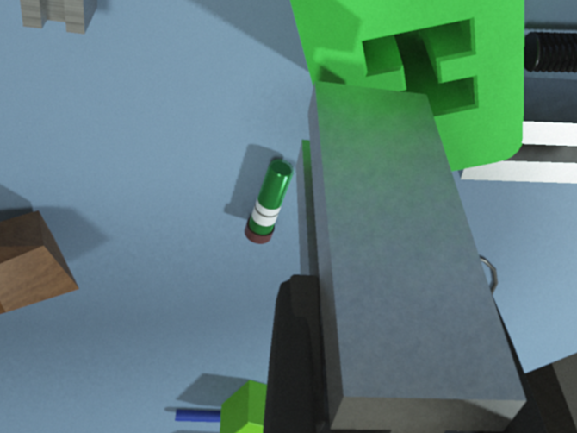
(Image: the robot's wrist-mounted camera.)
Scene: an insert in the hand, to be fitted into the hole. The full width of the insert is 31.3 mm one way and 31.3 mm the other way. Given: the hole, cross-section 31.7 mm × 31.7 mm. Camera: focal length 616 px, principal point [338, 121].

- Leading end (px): [358, 132]
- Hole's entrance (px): [421, 75]
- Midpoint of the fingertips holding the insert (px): [385, 293]
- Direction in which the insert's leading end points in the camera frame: [-0.08, -0.63, 0.78]
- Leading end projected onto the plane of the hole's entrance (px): [352, 97]
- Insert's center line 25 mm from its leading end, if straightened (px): [369, 194]
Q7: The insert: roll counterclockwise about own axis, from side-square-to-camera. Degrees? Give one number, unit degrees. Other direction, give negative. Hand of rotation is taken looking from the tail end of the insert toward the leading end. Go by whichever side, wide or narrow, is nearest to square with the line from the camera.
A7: -20
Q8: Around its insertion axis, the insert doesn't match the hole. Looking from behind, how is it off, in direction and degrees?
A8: Clockwise by 22°
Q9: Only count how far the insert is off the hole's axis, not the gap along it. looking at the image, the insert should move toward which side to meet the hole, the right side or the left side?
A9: the right side
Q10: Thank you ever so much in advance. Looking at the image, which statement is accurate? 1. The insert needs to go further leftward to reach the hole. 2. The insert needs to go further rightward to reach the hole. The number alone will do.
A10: 2
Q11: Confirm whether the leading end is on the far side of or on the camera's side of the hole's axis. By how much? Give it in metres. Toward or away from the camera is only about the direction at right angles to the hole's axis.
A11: 0.0014 m to the far side
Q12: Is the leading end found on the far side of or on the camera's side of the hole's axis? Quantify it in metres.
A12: 0.0014 m to the far side
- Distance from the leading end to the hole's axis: 0.0218 m
